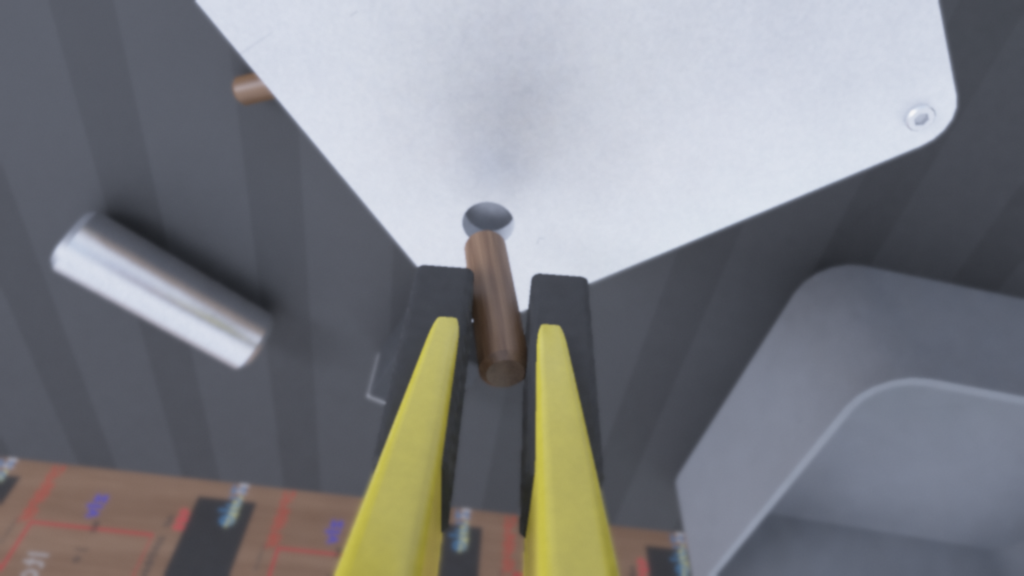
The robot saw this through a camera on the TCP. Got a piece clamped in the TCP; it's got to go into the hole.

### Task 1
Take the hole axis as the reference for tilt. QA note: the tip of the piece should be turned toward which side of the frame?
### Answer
Right
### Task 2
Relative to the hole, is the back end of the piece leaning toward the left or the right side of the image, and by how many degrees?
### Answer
Toward the right side, 9 degrees
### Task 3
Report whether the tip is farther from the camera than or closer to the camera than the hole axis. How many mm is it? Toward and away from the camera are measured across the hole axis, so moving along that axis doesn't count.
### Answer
Closer, 1.8 mm
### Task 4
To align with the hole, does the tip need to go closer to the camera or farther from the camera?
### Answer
Farther
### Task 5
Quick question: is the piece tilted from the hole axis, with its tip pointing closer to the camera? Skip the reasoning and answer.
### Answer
No
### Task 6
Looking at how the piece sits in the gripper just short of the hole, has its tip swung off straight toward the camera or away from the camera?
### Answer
Its tip has swung 2° away from the camera.
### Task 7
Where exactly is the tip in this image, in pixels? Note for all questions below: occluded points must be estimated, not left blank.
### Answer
(484,245)
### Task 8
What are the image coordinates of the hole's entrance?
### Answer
(488,224)
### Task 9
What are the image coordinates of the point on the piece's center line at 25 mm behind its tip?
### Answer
(501,348)
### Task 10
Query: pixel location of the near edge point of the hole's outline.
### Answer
(490,201)
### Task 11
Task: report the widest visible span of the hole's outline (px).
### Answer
53 px
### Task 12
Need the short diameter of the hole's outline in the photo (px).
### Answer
43 px
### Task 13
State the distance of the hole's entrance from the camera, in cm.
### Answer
12.2 cm
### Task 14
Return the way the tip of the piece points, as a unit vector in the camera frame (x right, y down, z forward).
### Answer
[-0.12, -0.62, 0.78]
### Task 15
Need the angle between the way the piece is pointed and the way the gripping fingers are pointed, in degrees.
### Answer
9 deg
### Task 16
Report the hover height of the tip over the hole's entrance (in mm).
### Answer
8.9 mm
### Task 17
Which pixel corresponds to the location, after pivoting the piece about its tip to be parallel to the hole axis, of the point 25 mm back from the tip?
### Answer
(472,351)
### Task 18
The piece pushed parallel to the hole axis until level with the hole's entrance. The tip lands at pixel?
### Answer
(488,215)
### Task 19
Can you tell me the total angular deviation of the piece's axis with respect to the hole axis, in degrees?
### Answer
9 deg
